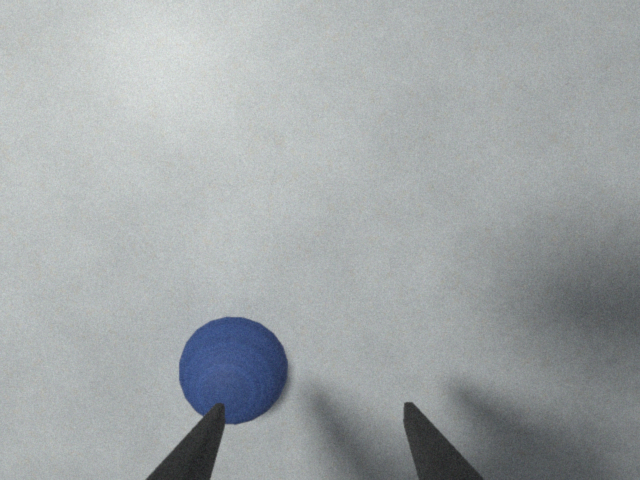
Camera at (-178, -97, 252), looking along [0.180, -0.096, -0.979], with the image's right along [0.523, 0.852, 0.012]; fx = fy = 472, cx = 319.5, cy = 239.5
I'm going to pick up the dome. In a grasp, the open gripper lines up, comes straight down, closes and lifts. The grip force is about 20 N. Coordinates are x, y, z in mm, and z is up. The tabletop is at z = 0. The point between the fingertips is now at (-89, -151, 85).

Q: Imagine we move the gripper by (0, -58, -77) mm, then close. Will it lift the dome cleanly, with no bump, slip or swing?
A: Yes.

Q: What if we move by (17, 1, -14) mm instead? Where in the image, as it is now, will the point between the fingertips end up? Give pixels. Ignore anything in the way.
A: (337, 423)

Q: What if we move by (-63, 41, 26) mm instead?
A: (318, 239)

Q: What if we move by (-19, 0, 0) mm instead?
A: (290, 375)

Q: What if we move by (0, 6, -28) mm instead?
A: (326, 371)
